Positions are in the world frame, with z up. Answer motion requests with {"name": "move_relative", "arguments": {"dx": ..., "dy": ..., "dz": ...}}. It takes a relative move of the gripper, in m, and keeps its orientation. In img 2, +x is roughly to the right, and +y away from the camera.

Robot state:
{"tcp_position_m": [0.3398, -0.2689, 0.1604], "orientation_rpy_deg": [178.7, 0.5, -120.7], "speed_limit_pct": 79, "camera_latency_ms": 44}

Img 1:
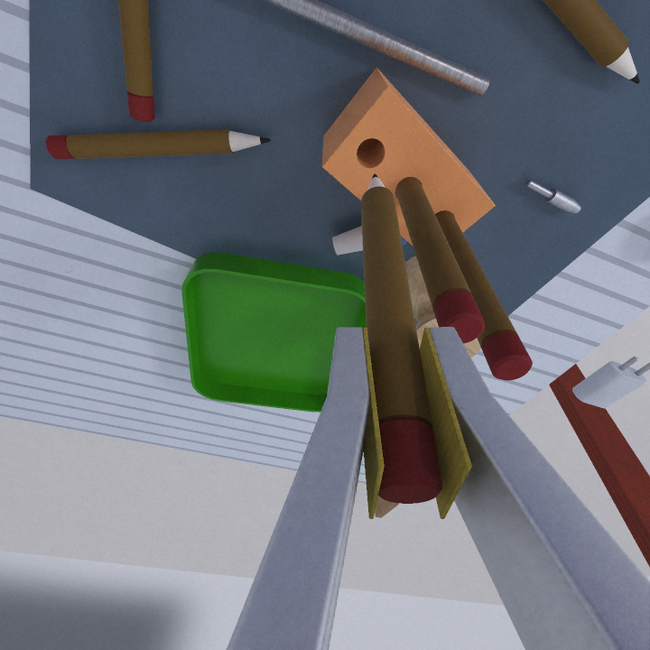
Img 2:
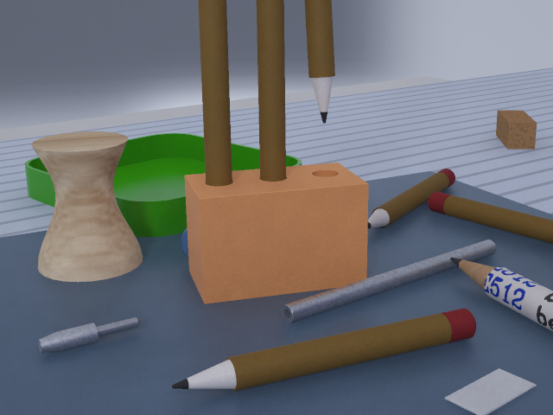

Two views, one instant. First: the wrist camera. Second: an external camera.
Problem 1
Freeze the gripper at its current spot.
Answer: {"name": "move_relative", "arguments": {"dx": 0.0000, "dy": 0.0000, "dz": 0.0000}}
